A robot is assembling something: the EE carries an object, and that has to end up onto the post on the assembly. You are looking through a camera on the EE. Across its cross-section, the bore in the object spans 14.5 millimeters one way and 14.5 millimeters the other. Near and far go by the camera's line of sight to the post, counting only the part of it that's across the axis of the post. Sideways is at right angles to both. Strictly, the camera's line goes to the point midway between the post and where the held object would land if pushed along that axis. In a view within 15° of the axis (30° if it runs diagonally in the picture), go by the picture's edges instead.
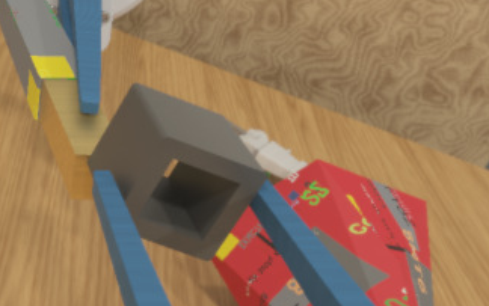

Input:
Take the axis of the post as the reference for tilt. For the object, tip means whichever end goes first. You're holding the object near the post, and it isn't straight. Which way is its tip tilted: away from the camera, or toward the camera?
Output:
toward
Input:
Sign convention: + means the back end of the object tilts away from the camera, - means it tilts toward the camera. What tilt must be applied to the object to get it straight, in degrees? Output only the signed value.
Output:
-2
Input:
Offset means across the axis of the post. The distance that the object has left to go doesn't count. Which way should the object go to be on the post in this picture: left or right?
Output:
left
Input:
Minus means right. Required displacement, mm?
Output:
14 mm
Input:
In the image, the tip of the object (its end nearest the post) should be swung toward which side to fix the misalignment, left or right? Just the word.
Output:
left
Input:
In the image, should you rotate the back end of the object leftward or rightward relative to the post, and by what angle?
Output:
Rightward, 2°
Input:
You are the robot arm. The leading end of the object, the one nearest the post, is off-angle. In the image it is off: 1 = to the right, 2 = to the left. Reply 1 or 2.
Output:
1
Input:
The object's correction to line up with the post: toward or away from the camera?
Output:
Away
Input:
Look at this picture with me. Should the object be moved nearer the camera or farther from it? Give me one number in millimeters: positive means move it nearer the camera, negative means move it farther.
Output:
-3 mm
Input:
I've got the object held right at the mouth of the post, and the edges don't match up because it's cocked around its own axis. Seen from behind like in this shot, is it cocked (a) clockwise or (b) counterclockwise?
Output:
a
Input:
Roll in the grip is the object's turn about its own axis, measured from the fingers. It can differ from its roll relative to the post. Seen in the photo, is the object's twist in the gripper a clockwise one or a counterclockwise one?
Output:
It's a clockwise twist.
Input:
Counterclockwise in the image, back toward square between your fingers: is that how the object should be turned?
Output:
Yes
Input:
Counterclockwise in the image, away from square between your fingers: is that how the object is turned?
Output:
No
